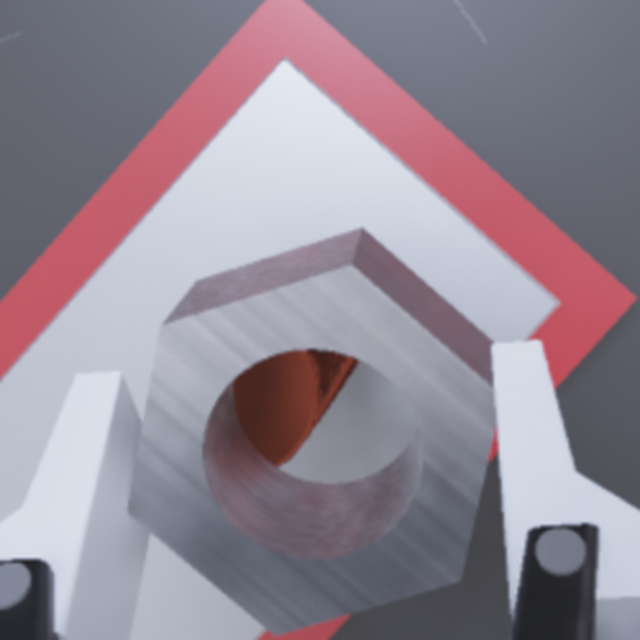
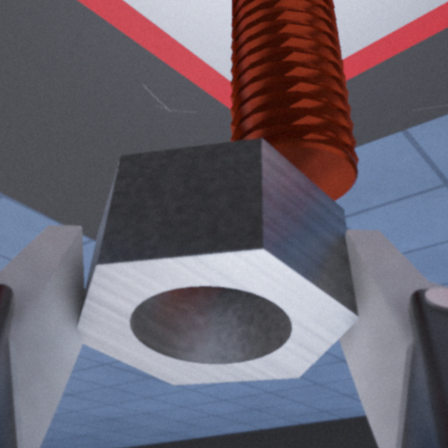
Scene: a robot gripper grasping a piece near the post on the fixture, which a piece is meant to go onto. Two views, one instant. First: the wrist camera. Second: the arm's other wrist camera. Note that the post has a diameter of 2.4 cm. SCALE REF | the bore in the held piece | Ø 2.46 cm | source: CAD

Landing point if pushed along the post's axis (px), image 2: [217, 182]
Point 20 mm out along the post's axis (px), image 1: [197, 427]
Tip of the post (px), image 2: [295, 181]
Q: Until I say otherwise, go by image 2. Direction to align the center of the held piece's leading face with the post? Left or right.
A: Right
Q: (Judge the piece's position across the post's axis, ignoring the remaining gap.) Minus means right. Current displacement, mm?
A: 14.3 mm
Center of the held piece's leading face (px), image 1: [328, 392]
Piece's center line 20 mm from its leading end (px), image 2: [211, 326]
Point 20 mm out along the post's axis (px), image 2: [302, 285]
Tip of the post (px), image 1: [233, 395]
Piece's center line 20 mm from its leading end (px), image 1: [312, 453]
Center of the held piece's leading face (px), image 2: [216, 221]
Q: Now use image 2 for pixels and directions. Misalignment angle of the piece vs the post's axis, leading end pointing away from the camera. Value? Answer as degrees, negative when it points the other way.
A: 9.2
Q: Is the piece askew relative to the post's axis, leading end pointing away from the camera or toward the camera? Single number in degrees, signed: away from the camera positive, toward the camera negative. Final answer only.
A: 9.2
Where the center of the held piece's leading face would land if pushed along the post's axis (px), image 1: [336, 381]
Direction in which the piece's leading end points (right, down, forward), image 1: [0.02, -0.15, 0.99]
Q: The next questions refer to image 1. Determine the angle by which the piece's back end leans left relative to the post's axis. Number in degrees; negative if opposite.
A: -2.4
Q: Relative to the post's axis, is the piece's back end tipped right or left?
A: Right
